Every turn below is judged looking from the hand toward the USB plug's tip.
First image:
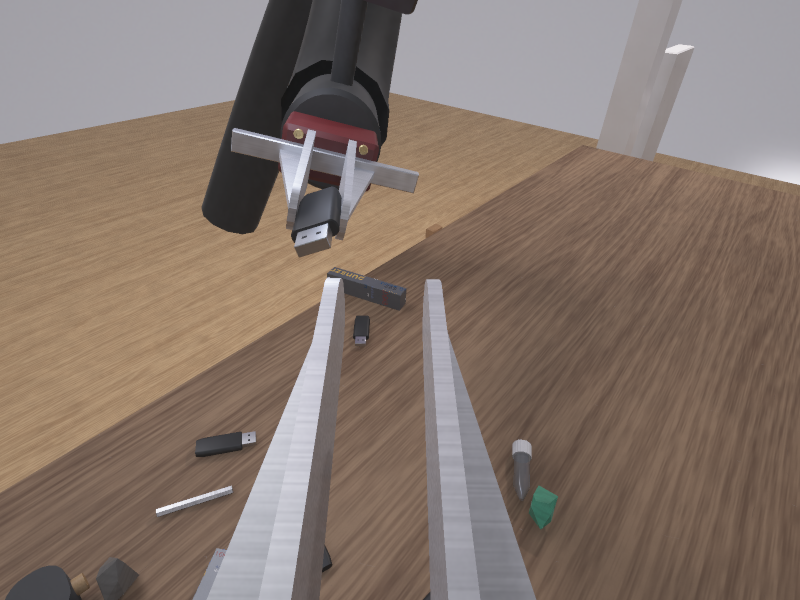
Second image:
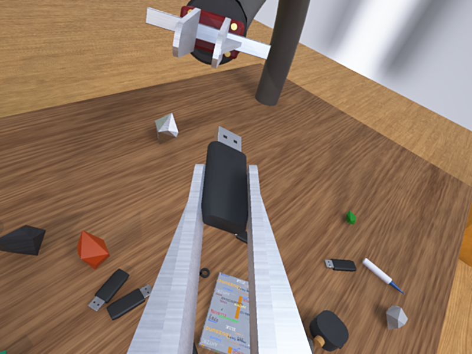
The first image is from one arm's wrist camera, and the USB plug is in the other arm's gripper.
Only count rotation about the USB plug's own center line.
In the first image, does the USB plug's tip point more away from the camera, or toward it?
Toward
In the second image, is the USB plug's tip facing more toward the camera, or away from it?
Away
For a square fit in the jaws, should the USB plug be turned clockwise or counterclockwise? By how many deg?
Counterclockwise, 31°
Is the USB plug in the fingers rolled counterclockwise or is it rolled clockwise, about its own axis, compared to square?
Clockwise
